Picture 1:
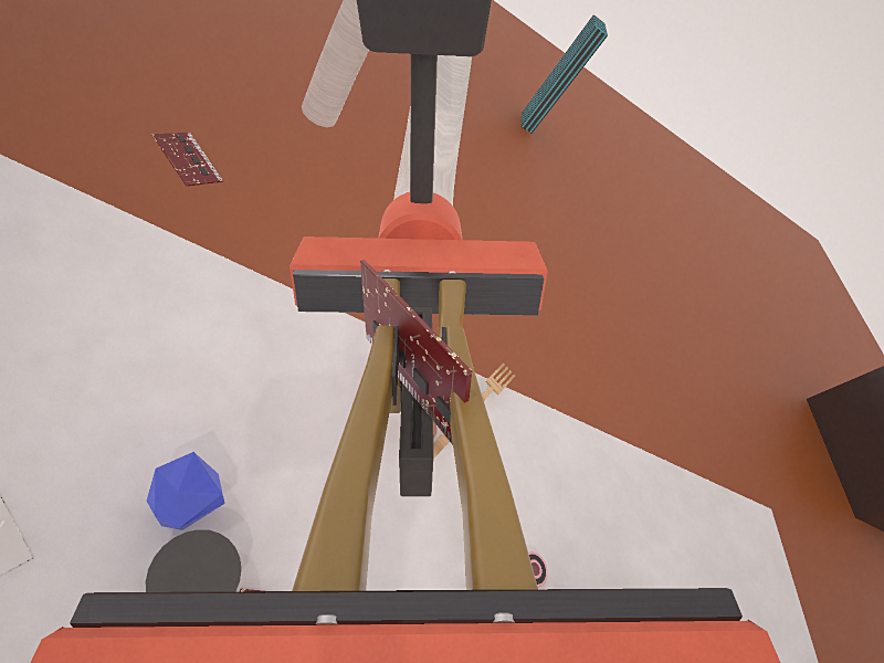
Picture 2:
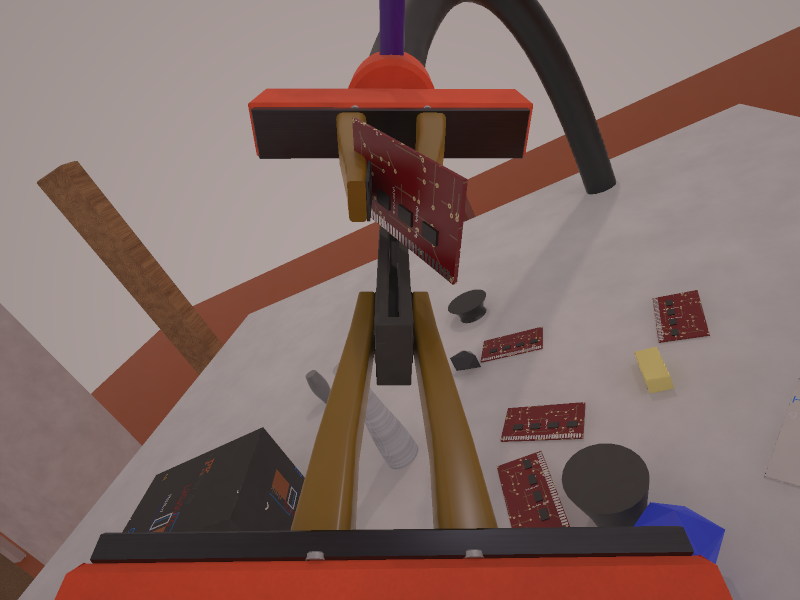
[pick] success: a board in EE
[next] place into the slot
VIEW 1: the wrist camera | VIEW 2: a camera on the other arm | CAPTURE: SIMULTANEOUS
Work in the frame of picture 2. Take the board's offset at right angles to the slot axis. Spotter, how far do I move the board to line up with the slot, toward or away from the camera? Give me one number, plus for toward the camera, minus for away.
+9.8 mm
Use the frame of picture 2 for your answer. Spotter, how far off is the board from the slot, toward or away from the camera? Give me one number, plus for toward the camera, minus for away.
-9.8 mm
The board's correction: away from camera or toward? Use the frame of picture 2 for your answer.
Toward the camera.
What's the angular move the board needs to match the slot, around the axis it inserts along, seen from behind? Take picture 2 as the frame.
32 degrees clockwise
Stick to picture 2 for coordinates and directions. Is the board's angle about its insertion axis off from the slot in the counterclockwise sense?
Yes.
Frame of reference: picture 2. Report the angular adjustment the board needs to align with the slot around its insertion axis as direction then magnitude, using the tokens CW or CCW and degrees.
CW 32
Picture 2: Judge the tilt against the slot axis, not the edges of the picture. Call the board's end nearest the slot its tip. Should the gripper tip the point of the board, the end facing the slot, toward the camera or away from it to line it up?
Toward the camera
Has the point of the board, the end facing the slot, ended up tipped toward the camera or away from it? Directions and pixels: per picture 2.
Away from it
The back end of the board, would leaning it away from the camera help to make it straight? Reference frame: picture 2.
Yes
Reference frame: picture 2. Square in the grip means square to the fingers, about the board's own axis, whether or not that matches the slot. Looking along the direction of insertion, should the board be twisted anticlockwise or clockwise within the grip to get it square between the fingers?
clockwise
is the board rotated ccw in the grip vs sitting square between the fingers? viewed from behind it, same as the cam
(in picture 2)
yes
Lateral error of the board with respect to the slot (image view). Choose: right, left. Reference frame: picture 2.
Right
